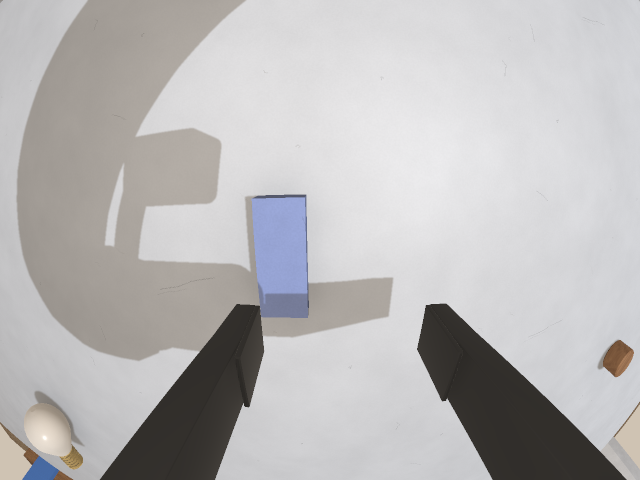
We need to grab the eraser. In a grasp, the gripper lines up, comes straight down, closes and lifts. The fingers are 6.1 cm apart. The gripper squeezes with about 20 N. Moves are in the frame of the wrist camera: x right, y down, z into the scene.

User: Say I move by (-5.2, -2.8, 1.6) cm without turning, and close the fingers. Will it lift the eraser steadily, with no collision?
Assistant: No

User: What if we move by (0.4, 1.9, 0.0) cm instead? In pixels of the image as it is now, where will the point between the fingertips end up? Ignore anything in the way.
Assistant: (351, 375)

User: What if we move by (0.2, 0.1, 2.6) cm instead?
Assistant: (343, 314)

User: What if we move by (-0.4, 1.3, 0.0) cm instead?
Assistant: (331, 361)

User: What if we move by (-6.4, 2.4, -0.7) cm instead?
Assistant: (183, 383)
